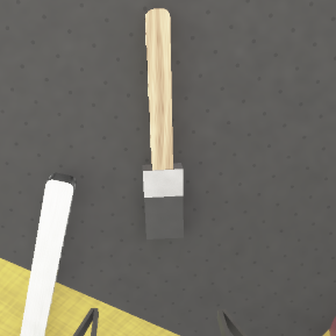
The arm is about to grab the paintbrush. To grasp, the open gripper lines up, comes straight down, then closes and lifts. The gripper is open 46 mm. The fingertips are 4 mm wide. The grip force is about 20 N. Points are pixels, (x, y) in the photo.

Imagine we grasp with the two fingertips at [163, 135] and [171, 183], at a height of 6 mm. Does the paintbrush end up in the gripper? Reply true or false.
false
